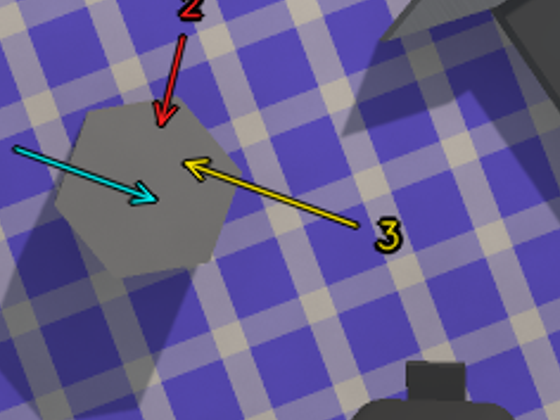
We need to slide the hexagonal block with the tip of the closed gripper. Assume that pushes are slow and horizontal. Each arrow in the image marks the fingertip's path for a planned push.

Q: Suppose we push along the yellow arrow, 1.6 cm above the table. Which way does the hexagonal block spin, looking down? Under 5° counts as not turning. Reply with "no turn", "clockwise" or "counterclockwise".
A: counterclockwise
